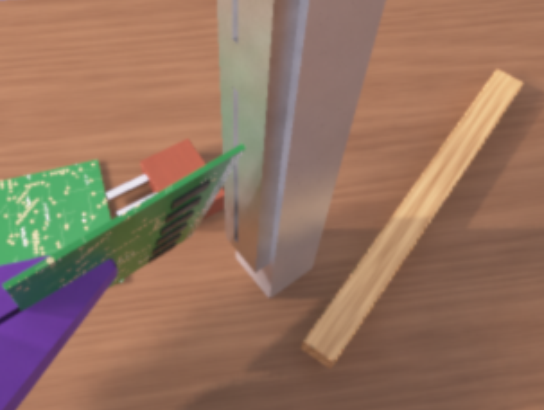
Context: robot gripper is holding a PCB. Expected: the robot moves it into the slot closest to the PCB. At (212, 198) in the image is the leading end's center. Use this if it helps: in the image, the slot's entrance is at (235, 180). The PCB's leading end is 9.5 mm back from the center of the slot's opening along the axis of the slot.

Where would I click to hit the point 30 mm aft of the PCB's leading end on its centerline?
(135, 245)
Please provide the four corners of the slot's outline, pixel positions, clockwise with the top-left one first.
(232, 91), (237, 96), (237, 241), (234, 237)
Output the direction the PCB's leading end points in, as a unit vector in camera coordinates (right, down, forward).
[0.79, -0.52, 0.33]
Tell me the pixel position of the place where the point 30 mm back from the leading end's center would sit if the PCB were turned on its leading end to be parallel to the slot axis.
(135, 247)
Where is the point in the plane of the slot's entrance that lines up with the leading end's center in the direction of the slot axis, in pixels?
(235, 184)
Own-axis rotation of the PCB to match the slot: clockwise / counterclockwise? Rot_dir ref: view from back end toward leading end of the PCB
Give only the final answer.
counterclockwise
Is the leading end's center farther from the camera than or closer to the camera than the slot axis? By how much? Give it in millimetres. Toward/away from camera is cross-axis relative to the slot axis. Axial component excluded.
farther, 2.3 mm
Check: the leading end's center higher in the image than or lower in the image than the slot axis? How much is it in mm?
lower, 1.0 mm
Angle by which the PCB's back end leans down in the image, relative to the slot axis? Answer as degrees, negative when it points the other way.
-1.0
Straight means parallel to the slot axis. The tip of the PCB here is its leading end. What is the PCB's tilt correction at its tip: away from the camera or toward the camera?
The tip needs 3.4° toward the camera.
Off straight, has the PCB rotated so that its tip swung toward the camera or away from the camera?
Away from the camera
